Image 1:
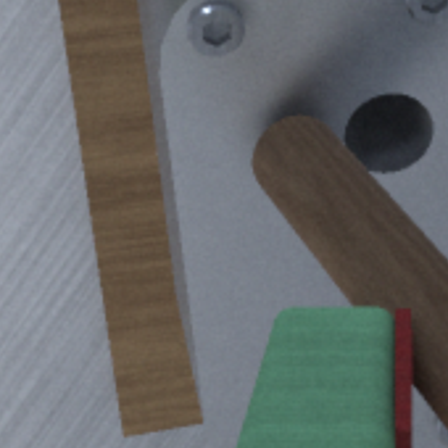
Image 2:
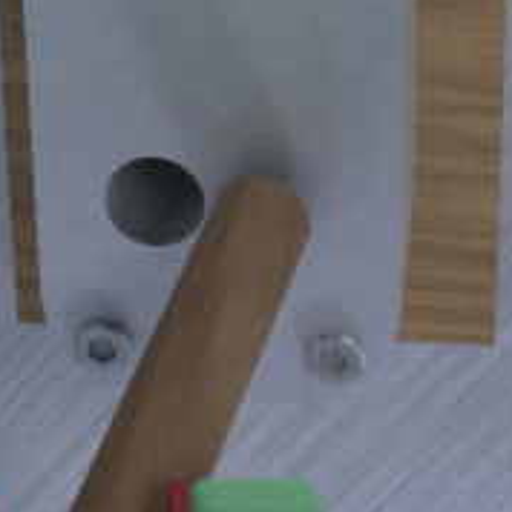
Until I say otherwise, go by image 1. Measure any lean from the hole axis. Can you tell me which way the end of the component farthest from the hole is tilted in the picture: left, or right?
Right

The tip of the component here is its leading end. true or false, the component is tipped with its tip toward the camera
false

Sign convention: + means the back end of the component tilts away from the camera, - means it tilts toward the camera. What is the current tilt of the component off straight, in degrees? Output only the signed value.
-5

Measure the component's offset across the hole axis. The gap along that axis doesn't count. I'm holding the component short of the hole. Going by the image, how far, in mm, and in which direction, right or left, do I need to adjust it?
9.0 mm, right

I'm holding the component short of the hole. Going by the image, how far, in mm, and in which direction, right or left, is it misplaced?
9.0 mm, left

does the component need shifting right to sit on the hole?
yes
